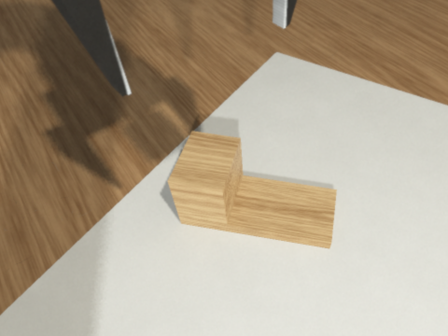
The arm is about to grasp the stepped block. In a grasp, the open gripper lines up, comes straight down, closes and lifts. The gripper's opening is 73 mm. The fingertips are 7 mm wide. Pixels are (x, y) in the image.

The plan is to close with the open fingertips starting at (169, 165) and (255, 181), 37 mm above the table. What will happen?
It's held firmly, and lifts cleanly.
